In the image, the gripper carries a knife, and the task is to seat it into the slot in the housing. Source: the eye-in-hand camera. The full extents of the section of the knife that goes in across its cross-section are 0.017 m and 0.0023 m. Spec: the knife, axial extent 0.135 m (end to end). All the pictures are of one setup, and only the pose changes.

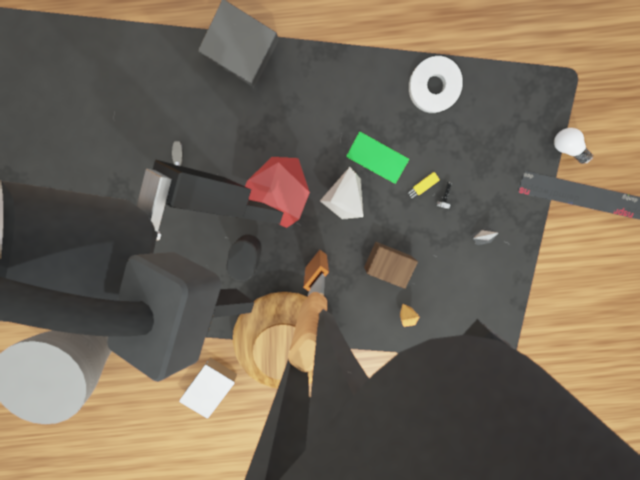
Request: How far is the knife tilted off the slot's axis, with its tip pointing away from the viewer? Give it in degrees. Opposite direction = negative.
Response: 6
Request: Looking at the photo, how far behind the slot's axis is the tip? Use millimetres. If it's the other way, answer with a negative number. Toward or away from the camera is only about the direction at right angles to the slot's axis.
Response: -3
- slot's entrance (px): (316, 279)
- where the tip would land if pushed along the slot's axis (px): (317, 276)

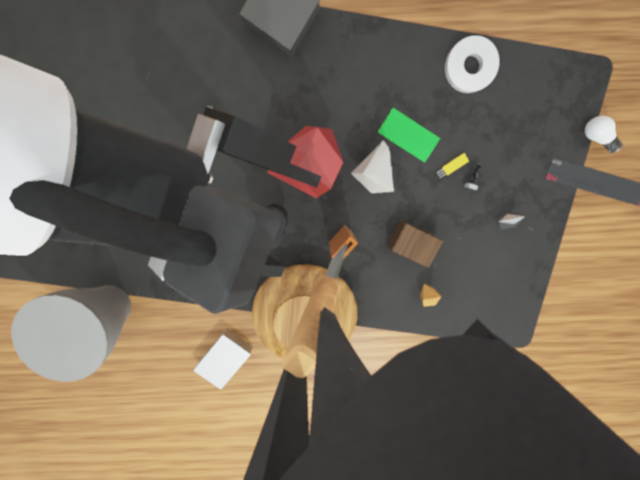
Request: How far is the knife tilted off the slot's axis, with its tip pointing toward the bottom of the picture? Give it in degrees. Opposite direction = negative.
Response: -7
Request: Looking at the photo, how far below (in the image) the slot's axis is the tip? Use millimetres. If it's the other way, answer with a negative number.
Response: -4
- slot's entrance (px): (344, 250)
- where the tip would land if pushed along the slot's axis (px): (338, 245)

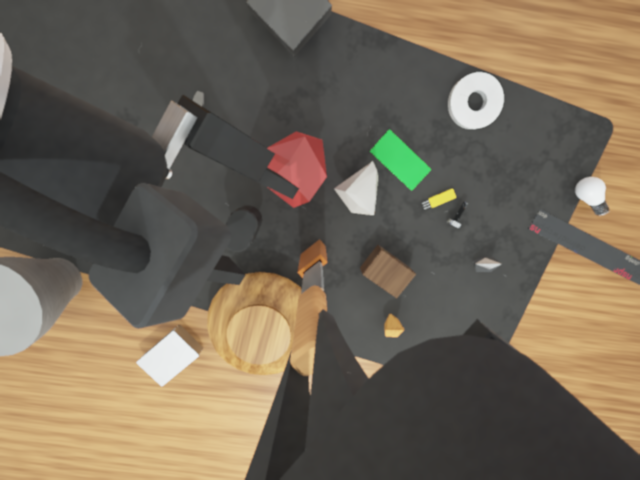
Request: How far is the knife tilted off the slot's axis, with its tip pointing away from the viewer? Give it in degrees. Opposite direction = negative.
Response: 0
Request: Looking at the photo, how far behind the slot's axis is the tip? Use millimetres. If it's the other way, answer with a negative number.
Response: 0
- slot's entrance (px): (312, 267)
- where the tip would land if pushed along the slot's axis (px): (312, 267)

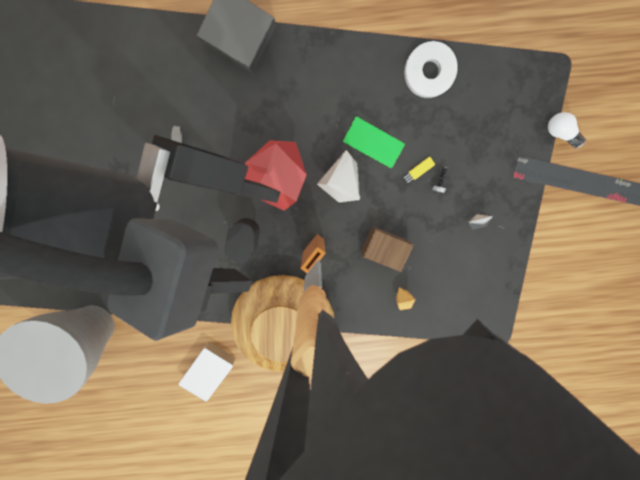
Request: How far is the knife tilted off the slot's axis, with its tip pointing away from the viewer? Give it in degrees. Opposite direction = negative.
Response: 0
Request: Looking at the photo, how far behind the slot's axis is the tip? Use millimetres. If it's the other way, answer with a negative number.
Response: 0
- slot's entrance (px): (313, 260)
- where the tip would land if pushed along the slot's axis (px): (313, 260)

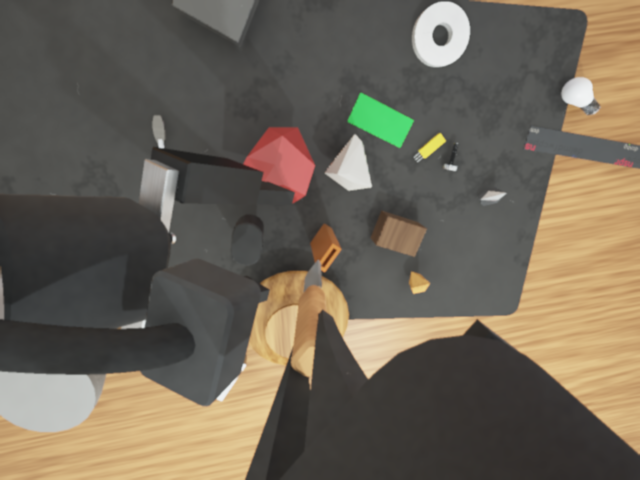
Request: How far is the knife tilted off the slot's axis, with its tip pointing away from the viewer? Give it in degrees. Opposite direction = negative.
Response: 8
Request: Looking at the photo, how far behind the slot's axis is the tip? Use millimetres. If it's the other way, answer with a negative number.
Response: 3
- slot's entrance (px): (328, 258)
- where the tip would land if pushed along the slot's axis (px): (312, 266)

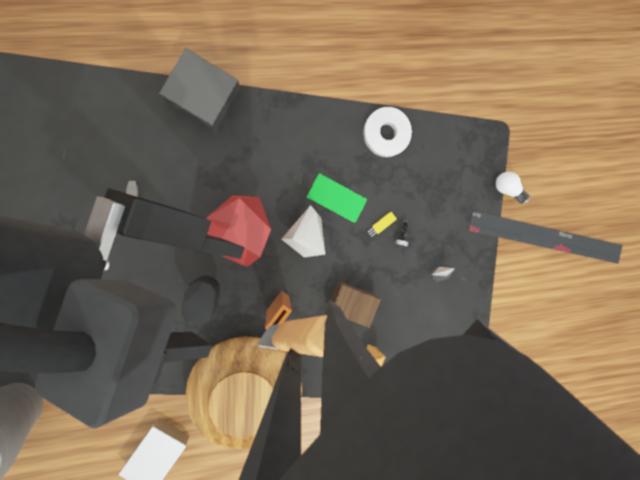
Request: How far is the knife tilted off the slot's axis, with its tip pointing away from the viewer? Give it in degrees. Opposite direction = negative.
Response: 18
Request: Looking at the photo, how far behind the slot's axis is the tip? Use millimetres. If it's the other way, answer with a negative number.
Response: 11
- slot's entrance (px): (278, 319)
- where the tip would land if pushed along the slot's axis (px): (263, 333)
